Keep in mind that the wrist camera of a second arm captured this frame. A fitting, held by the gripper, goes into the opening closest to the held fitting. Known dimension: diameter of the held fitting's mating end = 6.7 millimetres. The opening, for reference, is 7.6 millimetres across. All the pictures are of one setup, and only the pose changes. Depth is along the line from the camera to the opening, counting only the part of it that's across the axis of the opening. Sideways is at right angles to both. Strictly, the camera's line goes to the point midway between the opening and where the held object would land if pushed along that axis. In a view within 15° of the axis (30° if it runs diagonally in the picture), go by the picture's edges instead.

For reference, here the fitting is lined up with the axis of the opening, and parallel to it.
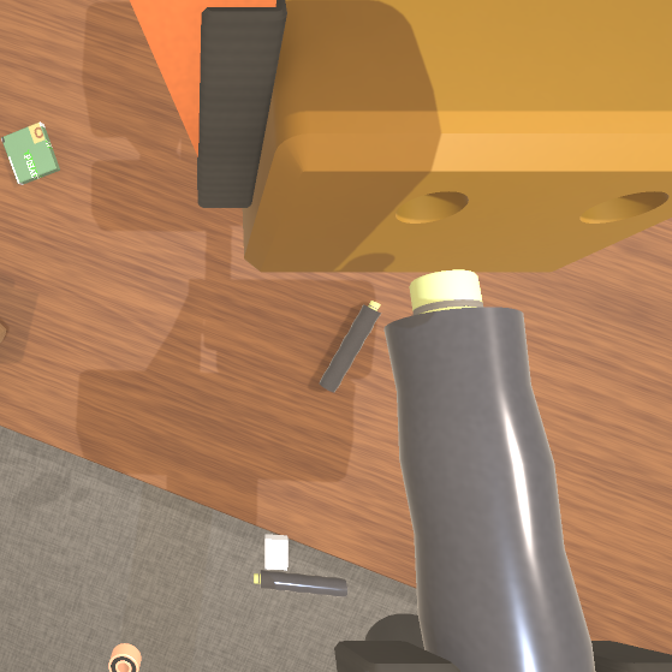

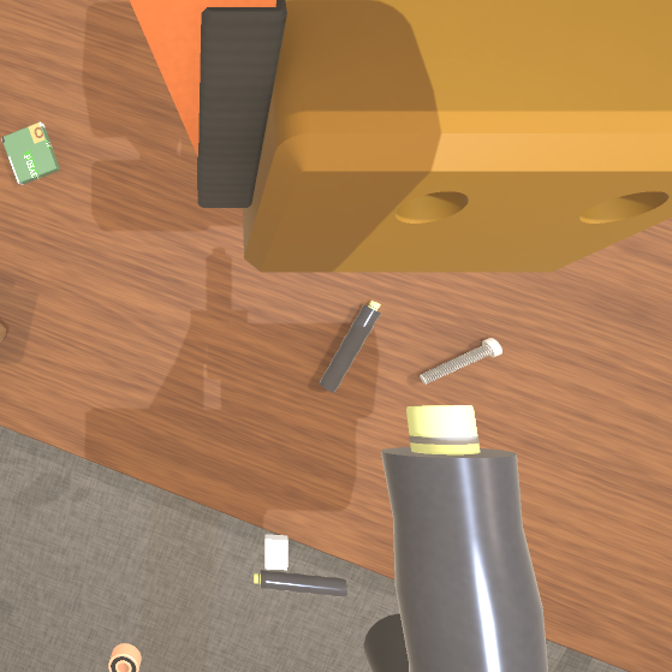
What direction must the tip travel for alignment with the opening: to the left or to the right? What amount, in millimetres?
right, 2.2 mm
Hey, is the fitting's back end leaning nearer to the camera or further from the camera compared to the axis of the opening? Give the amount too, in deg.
further, 3°
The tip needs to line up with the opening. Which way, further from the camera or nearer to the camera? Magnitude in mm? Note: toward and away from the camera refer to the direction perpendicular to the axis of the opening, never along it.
nearer, 4.0 mm
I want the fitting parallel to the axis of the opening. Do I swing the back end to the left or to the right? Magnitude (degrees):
right, 1°
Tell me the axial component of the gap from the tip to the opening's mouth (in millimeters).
22.1 mm

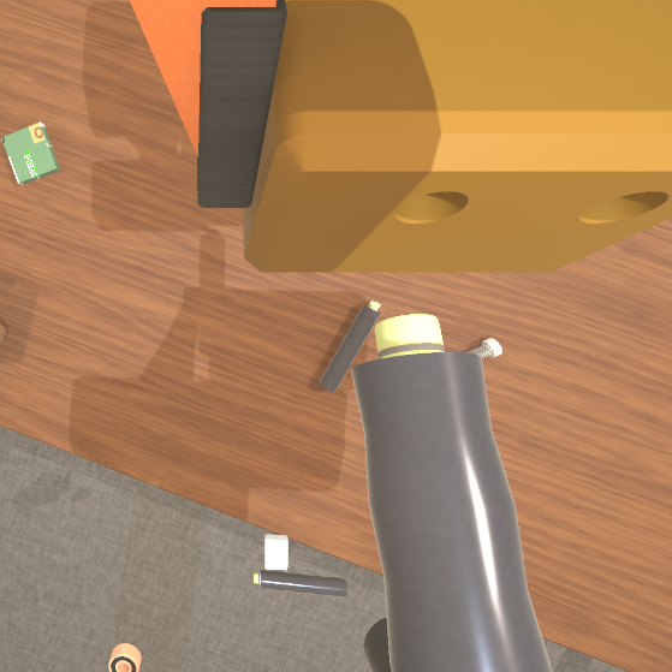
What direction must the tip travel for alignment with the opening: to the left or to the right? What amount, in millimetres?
right, 4.3 mm
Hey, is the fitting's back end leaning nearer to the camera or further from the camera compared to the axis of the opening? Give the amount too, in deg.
nearer, 2°
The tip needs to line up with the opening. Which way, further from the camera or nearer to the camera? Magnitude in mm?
nearer, 0.8 mm
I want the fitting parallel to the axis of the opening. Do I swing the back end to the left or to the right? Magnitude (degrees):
left, 2°
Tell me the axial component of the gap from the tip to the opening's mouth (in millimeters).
13.0 mm
